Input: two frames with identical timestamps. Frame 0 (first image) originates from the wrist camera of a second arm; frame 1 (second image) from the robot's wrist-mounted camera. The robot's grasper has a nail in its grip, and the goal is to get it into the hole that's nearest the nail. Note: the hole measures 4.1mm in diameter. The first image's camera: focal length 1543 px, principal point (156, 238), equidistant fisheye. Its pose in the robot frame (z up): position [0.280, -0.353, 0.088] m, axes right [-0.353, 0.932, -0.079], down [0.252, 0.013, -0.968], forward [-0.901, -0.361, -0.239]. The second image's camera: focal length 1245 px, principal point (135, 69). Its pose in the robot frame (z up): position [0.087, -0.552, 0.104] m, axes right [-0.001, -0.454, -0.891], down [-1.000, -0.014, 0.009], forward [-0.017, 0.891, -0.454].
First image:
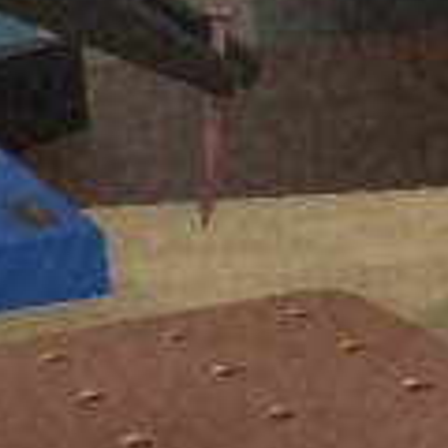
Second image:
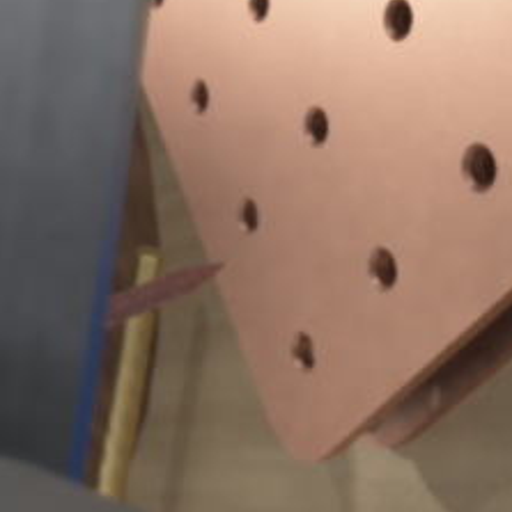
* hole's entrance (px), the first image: (180, 334)
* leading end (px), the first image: (204, 227)
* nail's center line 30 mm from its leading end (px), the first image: (217, 35)
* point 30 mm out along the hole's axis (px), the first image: (165, 149)
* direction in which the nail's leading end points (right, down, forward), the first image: [-0.07, 1.00, -0.01]
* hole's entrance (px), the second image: (382, 269)
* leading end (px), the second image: (223, 264)
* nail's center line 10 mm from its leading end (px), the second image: (145, 297)
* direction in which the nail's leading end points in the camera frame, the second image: [0.87, -0.30, 0.39]
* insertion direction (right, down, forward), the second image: [0.89, -0.01, 0.45]
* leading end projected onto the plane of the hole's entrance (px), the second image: (351, 252)
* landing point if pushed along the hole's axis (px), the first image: (212, 338)

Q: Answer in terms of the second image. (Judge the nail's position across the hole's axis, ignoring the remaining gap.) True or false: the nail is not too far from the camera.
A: False

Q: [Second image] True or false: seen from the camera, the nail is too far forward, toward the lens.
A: False

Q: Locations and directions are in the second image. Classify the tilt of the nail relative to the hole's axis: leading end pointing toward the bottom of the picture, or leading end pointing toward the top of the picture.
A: up

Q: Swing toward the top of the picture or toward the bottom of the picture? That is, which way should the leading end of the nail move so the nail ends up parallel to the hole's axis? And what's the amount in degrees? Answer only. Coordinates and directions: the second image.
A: down, 16°

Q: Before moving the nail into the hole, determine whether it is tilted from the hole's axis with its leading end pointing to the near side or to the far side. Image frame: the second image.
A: near side

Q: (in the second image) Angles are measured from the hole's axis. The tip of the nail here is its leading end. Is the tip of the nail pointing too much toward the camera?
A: Yes
